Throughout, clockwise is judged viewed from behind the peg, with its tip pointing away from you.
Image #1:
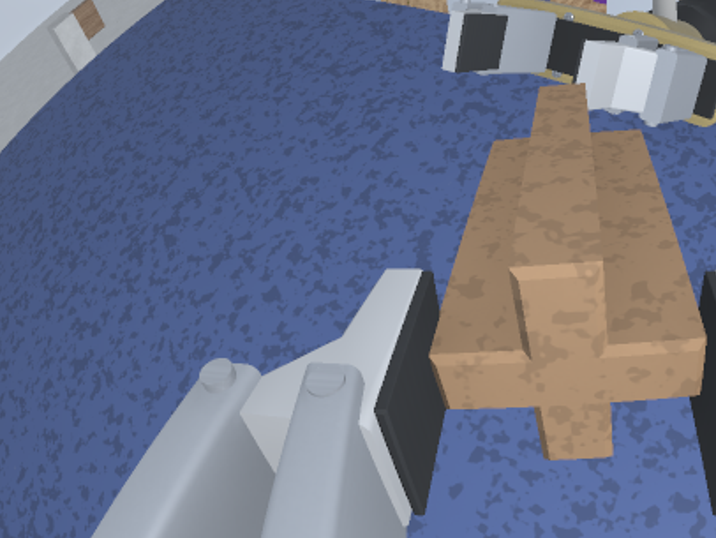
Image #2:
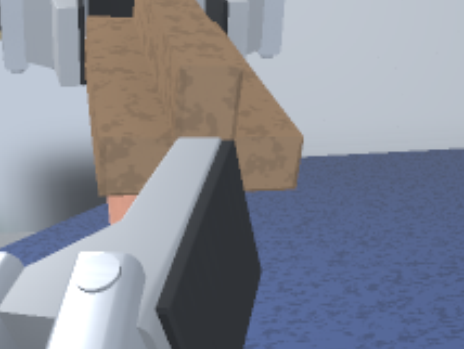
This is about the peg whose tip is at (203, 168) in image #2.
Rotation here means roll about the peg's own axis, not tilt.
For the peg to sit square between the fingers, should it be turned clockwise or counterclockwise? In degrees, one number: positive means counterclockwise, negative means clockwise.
-5

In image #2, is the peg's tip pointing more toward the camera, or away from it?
Toward

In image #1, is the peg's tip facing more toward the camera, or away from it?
Away
